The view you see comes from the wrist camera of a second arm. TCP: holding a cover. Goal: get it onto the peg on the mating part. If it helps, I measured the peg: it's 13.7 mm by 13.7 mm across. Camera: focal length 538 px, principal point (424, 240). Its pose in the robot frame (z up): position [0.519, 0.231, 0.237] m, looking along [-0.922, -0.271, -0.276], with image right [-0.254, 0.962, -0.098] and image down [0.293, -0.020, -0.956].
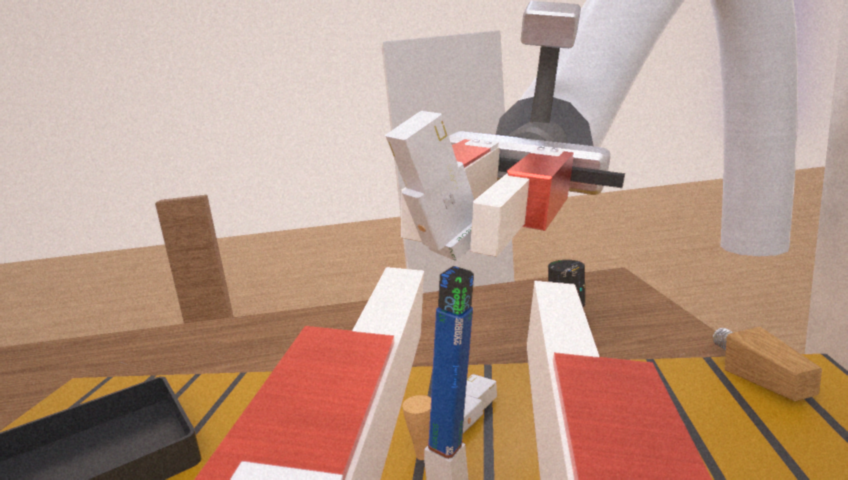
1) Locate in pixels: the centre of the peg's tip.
(457, 271)

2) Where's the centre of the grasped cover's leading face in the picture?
(456, 243)

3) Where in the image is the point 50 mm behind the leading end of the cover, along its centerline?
(423, 152)

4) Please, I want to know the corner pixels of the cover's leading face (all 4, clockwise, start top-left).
(428, 249), (456, 226), (484, 236), (456, 261)

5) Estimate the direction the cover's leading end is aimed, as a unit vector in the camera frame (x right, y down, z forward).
[0.31, 0.77, 0.55]

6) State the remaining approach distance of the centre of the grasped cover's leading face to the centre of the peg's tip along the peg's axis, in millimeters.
15.6 mm

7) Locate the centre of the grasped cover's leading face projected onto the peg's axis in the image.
(459, 241)

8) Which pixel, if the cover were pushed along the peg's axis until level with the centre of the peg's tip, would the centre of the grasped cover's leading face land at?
(454, 273)

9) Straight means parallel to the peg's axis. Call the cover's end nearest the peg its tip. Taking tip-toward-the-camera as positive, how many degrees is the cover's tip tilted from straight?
-16 degrees

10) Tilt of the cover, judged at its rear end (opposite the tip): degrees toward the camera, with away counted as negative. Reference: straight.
16°

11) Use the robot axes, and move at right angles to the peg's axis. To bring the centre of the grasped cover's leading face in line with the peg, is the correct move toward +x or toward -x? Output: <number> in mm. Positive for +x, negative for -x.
-2.6

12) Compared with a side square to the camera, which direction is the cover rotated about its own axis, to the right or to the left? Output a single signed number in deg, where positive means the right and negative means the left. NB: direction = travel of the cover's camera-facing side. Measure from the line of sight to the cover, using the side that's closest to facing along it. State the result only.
+33

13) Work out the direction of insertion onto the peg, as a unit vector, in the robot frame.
[-0.05, -0.16, -0.99]

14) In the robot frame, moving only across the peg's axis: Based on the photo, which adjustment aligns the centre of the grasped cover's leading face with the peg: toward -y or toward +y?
+y

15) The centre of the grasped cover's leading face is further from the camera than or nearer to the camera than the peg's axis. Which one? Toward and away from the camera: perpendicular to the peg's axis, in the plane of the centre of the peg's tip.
Nearer

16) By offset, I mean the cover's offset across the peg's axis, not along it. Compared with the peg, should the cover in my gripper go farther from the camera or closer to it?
It should go farther from the camera.

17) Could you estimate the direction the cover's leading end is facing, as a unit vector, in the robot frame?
[-0.36, 0.13, -0.92]

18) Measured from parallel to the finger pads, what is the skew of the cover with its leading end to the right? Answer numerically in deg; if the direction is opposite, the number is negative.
+13

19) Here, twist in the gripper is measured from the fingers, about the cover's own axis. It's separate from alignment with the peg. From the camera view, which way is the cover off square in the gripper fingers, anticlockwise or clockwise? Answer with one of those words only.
clockwise

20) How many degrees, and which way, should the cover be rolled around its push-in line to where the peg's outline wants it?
17° counterclockwise.

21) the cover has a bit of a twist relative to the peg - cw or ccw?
cw

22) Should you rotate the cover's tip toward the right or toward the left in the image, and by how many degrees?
Toward the left, 19°
